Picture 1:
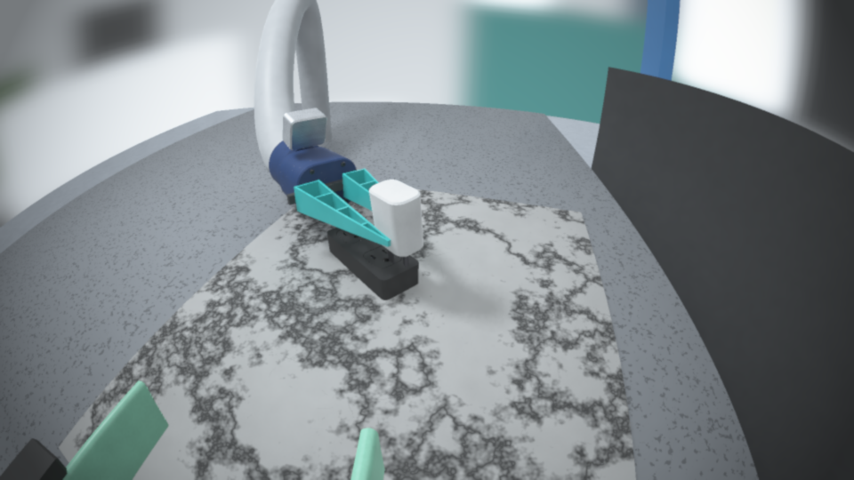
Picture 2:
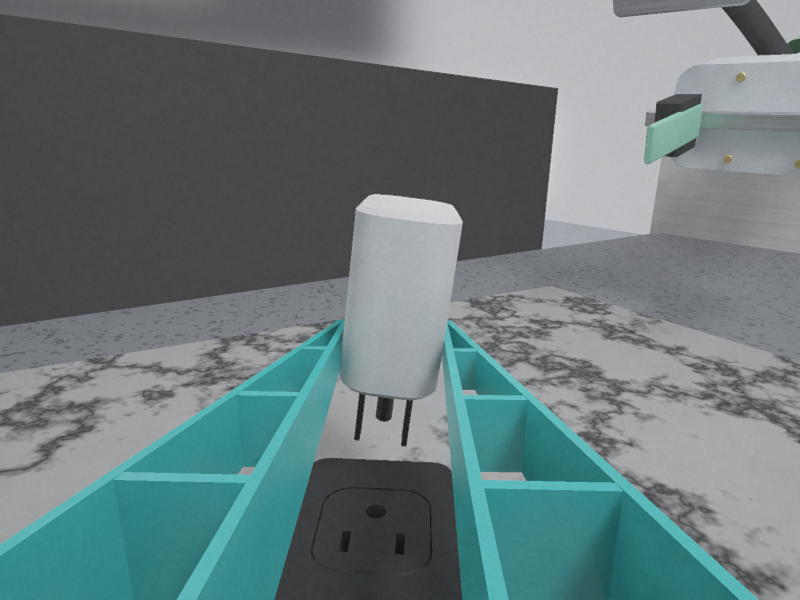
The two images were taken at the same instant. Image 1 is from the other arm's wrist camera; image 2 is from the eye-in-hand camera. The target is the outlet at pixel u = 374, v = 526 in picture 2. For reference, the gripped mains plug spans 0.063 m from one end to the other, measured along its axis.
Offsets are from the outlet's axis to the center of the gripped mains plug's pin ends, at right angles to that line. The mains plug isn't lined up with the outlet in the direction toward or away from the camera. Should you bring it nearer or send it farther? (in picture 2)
Nearer
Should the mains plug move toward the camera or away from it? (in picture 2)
toward
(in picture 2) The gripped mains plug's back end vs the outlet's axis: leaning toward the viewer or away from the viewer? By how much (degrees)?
0.3 deg toward
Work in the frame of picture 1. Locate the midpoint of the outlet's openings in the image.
(382, 256)
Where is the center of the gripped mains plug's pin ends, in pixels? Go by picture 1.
(402, 261)
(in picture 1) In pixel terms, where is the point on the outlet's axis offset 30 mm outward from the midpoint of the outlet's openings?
(380, 226)
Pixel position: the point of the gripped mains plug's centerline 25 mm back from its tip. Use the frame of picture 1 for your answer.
(399, 235)
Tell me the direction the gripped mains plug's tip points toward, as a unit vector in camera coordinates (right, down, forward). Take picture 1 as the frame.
[0.04, 0.82, 0.57]
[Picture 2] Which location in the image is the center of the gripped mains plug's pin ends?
(382, 428)
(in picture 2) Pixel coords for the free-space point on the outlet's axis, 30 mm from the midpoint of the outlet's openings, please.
(376, 412)
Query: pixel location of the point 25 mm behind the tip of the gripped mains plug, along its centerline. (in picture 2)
(392, 346)
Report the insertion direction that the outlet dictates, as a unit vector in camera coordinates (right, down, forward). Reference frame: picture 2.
[-0.03, 0.96, 0.28]
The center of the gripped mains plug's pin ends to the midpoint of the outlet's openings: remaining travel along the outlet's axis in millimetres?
10 mm
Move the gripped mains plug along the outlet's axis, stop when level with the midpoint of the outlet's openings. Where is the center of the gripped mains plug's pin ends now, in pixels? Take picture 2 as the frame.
(381, 461)
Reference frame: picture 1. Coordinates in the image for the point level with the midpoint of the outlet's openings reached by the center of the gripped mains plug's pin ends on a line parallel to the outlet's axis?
(402, 271)
